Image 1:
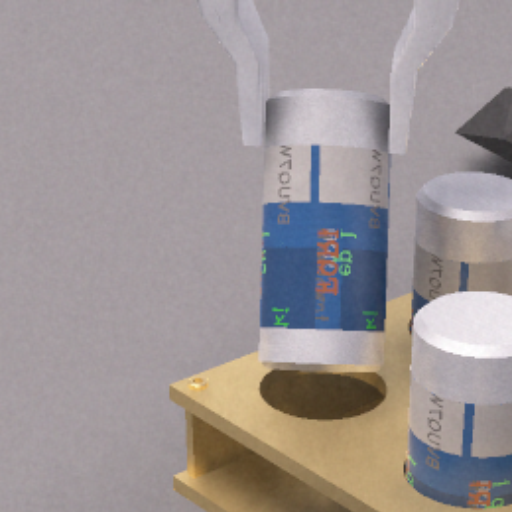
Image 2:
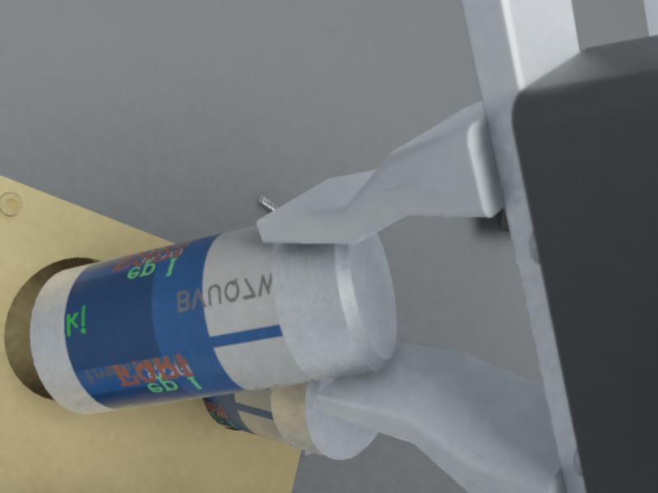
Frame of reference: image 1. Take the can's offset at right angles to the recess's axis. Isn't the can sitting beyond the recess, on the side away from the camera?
No
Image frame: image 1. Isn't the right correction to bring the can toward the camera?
No
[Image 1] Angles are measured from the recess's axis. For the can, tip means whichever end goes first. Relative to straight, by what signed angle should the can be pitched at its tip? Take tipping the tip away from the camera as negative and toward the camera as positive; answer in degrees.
-27°
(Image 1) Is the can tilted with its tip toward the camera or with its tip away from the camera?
It's tilted 27° with its tip toward the camera.
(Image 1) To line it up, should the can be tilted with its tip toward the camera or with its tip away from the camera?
Tilt it 27° with its tip away from the camera.
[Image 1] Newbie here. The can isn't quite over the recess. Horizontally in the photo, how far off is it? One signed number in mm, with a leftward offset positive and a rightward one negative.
+0.6 mm
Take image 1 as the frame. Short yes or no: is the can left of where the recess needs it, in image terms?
Yes
